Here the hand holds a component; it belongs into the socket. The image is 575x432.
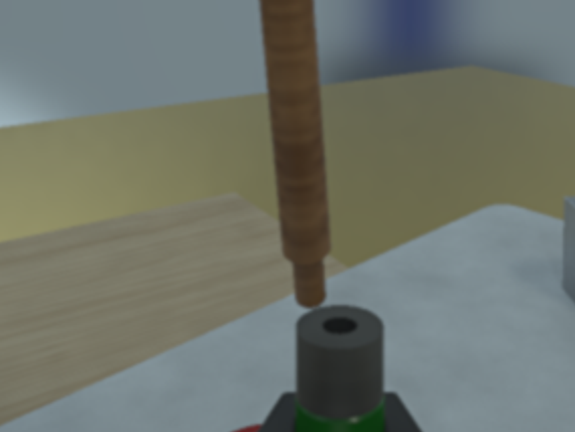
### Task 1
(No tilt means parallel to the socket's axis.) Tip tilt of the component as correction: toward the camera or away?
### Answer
As correction, the tip should be tilted 15.5° toward the camera.
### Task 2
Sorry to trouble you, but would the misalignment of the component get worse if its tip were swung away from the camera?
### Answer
Yes
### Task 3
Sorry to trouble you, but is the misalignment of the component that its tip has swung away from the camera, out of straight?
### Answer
Yes
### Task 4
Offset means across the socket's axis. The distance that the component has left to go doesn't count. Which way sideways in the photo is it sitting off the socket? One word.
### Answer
left
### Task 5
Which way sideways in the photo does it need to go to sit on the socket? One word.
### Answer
right
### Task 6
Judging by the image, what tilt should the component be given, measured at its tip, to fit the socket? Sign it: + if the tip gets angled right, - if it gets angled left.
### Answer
-3.6°
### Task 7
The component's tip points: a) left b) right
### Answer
b
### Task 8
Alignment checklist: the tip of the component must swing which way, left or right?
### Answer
left
